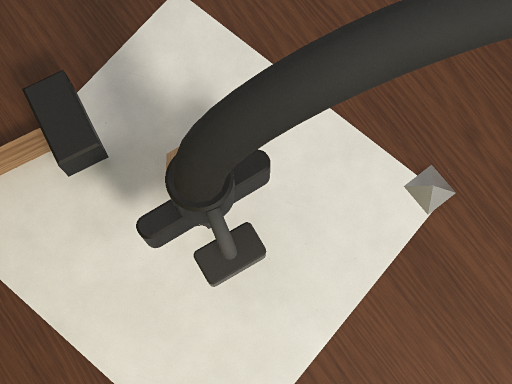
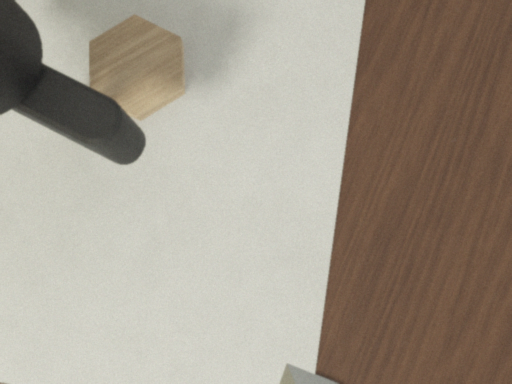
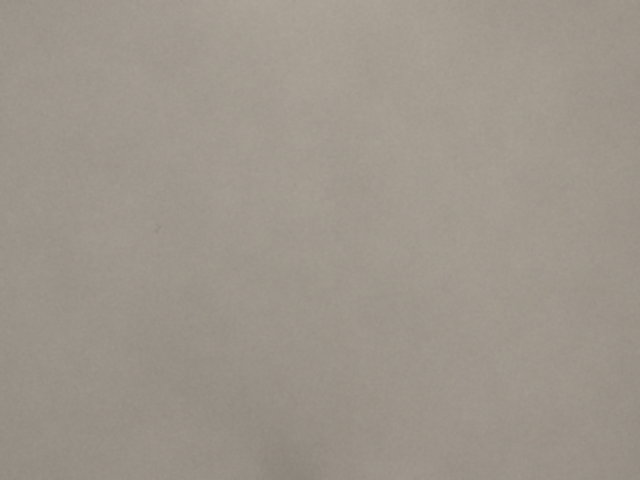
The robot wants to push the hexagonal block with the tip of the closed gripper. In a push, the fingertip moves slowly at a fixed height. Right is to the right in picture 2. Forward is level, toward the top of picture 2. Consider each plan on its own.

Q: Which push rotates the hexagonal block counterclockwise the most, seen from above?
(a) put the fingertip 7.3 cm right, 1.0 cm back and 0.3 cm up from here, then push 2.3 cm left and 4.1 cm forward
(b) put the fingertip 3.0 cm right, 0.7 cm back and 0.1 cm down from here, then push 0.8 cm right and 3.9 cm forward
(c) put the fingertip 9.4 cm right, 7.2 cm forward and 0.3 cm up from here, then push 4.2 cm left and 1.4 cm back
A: (c)

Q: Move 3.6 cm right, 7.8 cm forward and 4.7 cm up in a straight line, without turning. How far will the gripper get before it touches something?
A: All the way

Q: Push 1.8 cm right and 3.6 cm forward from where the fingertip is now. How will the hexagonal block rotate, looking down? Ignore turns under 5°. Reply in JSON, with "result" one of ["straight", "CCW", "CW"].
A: {"result": "CW"}

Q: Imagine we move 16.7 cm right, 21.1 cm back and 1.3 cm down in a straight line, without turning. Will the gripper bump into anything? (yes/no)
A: yes

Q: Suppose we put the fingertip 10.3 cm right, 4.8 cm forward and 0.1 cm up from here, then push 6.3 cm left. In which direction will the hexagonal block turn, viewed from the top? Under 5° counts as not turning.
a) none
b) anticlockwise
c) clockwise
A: a

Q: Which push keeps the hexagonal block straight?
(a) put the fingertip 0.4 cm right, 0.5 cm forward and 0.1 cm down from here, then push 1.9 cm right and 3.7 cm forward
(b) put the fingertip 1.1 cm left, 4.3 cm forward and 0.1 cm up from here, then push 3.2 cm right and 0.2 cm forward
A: (b)
